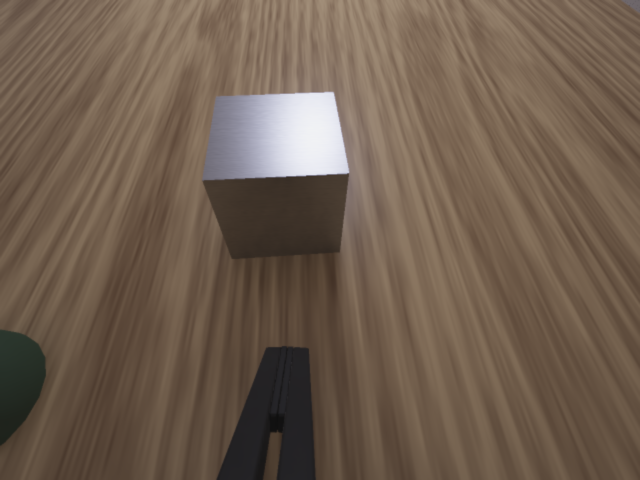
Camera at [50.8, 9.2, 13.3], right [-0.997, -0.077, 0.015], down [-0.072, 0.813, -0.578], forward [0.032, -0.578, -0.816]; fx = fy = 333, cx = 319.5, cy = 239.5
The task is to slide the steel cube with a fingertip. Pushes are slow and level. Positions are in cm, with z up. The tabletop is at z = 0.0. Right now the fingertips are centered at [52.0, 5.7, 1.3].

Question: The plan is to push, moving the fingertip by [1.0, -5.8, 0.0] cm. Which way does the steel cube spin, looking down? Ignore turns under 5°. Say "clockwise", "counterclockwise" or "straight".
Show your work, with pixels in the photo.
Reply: The push goes from [287, 353] to [283, 223].
In the photo, it goes mostly up.
The center of mass is at [281, 178]. Projected to the push's height, it's at [283, 196].
The push's line passes through the center of mass.
Pushing up, through the center of mass, slides it with almost no turn.
Answer: straight

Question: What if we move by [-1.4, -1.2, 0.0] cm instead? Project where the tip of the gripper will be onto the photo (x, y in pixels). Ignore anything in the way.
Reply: [328, 323]

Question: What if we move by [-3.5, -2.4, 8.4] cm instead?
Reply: [461, 104]

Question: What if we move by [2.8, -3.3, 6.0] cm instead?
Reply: [186, 154]

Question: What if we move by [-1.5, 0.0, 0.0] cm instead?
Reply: [330, 356]
